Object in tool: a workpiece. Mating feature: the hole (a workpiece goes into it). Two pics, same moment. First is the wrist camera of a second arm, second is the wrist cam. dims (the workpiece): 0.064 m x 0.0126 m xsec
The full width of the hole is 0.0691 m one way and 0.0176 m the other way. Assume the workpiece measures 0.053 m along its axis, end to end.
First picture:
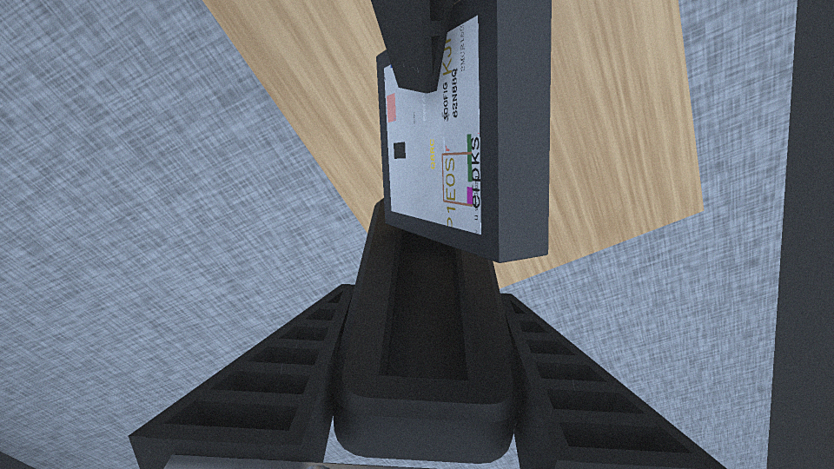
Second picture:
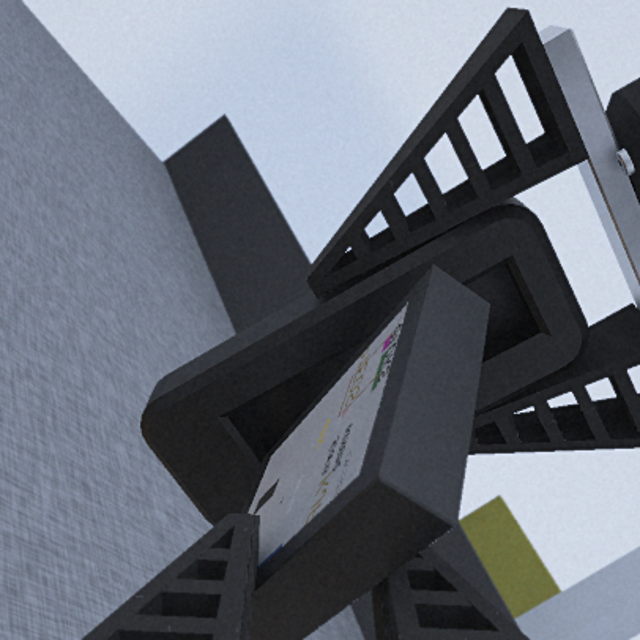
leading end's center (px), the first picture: (448, 236)
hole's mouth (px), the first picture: (428, 276)
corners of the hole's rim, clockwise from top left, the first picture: (403, 217), (453, 220), (468, 375), (386, 370)
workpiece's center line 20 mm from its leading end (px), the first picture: (446, 161)
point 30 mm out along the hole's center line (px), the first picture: (436, 177)
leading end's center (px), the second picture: (363, 389)
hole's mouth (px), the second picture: (380, 378)
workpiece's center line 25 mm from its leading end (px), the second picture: (336, 475)
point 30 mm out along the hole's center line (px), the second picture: (392, 443)
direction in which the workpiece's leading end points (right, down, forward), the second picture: [0.24, -0.66, 0.72]
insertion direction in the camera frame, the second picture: [0.00, -0.45, 0.89]
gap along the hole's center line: 12 mm
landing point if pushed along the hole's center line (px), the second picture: (360, 365)
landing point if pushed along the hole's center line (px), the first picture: (444, 272)
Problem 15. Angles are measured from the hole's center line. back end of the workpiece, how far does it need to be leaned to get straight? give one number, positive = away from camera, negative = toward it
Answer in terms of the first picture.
-20°
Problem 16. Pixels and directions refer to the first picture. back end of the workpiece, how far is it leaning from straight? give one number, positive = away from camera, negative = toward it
+20°
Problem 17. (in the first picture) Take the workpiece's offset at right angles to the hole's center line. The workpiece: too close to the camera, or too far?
Too far
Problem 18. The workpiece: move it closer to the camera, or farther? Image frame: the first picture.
Closer
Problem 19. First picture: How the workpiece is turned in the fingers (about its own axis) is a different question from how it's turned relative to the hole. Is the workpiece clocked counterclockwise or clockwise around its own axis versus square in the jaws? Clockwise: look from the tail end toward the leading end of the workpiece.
clockwise
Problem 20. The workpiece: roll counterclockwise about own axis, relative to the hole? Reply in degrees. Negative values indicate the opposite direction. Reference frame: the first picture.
26
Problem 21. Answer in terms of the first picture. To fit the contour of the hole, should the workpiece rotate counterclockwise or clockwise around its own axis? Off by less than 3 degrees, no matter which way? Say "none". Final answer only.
clockwise
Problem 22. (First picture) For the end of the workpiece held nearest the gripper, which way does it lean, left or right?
left
